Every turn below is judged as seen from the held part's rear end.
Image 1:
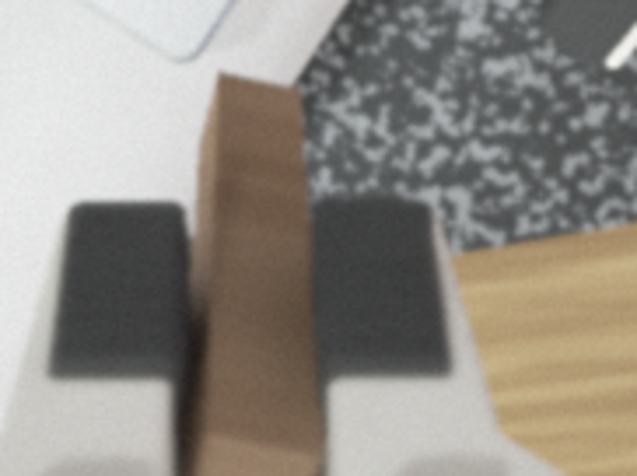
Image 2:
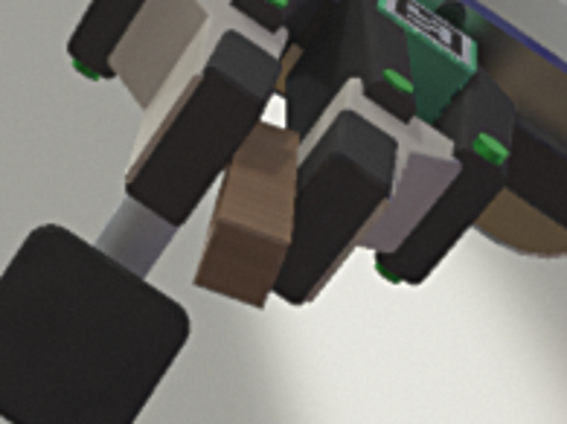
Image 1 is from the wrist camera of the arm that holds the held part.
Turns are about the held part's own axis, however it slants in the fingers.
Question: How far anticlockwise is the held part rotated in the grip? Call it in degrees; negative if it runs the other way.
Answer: -14.3

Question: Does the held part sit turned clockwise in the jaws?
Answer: Yes
